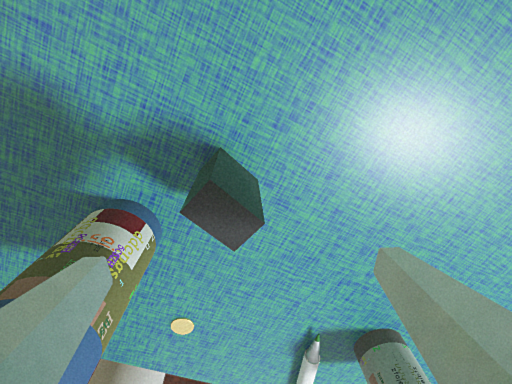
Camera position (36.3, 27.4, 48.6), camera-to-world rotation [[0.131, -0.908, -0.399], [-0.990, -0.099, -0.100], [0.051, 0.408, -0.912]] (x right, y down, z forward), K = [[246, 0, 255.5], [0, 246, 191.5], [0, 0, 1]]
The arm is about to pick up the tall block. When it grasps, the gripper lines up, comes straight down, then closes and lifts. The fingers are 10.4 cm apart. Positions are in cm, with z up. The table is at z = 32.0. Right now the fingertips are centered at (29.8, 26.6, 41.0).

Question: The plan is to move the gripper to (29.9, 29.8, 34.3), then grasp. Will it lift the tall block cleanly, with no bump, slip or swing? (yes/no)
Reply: yes

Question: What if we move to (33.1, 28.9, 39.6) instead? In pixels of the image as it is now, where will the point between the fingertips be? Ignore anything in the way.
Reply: (193, 167)

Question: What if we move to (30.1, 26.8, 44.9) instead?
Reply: (239, 363)

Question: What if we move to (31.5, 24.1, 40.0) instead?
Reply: (309, 219)

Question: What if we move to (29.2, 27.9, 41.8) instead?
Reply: (208, 288)
